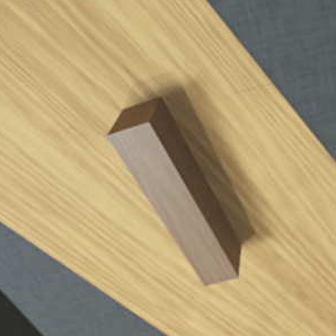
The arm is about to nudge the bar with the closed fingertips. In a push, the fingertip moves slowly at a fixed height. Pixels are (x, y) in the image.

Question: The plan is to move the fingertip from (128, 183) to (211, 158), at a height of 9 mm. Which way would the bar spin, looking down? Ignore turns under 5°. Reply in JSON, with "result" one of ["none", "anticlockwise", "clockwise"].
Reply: {"result": "clockwise"}
